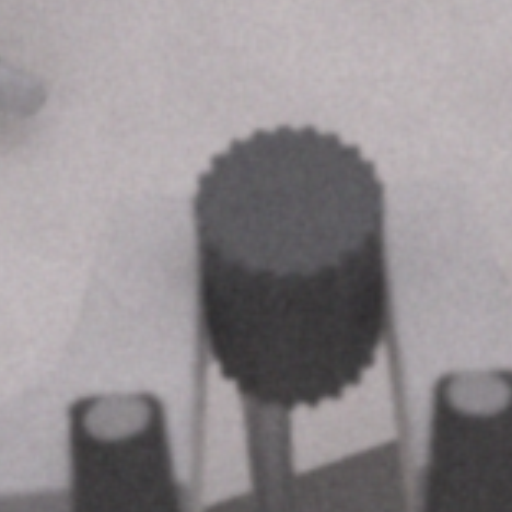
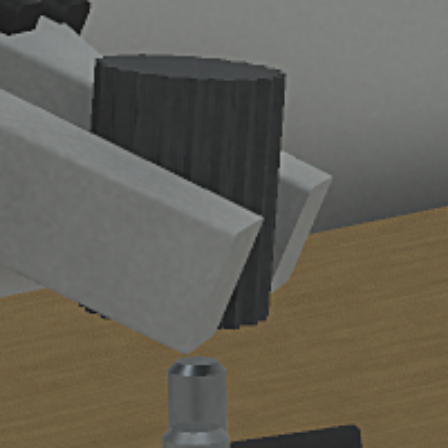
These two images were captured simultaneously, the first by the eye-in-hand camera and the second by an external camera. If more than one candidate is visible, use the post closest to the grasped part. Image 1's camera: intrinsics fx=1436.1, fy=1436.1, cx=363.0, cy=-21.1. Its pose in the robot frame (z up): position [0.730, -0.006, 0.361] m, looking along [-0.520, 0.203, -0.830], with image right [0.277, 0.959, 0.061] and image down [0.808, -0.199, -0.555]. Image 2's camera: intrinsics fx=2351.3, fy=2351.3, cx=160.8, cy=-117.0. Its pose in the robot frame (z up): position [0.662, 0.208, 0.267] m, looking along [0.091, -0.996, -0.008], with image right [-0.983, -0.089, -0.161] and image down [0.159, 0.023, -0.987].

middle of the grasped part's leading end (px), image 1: (295, 333)
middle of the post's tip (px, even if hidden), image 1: (261, 351)
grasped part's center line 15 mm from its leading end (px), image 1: (291, 237)
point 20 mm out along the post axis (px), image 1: (251, 244)
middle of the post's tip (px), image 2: (196, 361)
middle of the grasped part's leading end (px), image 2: (173, 308)
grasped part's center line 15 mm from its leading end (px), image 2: (185, 133)
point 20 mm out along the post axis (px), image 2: (192, 129)
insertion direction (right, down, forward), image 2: [0.02, 1.00, 0.01]
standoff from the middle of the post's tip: 5 mm
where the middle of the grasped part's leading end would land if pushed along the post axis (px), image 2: (174, 369)
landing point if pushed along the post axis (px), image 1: (297, 358)
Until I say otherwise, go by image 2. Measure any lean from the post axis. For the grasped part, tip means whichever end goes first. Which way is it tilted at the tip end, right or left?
left
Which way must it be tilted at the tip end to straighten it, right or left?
right
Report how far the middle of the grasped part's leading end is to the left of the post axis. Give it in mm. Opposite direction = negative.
2
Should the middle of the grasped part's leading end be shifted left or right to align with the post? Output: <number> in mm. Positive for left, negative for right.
-2
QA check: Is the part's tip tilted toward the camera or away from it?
The tip is tilted 2° away from the camera.
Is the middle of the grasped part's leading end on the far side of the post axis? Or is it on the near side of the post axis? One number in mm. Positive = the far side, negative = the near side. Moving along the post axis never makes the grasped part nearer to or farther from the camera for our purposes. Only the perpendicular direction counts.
-3
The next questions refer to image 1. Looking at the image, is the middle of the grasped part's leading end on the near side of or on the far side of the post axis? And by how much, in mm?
1 mm to the near side
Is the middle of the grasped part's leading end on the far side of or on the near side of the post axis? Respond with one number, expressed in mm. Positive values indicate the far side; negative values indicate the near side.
-1
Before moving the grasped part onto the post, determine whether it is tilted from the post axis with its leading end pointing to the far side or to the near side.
near side
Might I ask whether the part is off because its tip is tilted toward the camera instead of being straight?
Yes
